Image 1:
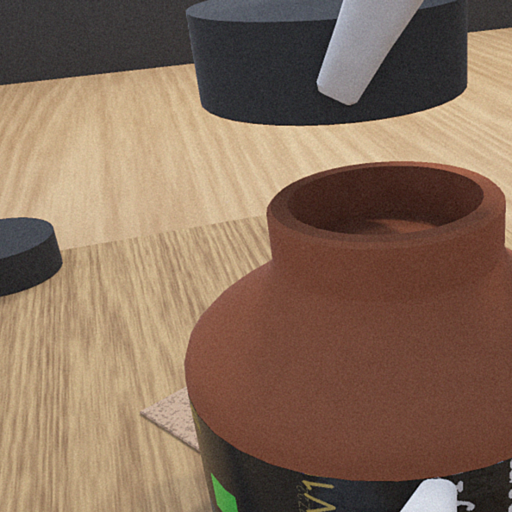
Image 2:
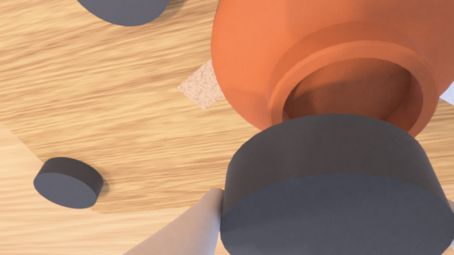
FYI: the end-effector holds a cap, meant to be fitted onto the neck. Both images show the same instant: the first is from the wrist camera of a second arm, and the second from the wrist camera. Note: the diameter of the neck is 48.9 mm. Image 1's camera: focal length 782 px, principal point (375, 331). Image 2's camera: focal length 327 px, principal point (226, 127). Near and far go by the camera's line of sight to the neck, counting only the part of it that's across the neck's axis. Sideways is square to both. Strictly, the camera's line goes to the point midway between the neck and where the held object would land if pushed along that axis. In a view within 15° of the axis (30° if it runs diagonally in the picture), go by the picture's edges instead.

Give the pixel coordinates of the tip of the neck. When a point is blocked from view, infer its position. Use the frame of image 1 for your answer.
(385, 196)
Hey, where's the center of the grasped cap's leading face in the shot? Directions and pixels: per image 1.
(334, 90)
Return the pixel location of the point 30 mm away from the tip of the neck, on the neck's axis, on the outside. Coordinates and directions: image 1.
(377, 42)
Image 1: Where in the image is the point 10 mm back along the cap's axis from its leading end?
(330, 38)
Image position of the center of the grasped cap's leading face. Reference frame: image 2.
(321, 184)
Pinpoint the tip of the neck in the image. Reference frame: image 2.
(349, 115)
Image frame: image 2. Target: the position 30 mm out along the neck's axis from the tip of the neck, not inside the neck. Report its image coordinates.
(371, 199)
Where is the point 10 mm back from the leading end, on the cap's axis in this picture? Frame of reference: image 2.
(325, 216)
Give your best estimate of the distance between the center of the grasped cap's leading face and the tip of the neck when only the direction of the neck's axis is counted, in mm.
19.9
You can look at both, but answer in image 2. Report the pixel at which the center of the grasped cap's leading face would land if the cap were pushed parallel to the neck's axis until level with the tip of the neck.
(314, 133)
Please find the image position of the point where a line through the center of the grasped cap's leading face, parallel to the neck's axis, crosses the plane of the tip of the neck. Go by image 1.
(342, 185)
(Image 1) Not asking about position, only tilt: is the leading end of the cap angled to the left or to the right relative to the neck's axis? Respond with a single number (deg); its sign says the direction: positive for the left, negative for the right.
0
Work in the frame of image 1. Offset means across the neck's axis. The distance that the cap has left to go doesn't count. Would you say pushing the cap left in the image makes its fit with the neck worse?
Yes
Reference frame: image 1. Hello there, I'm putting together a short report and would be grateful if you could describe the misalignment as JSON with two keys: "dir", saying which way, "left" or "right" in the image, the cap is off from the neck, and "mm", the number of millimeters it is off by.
{"dir": "left", "mm": 8.9}
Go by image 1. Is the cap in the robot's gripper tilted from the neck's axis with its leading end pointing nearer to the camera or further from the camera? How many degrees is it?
0 degrees
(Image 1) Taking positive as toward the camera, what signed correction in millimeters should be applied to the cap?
+8.7 mm
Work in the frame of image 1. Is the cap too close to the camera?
No.
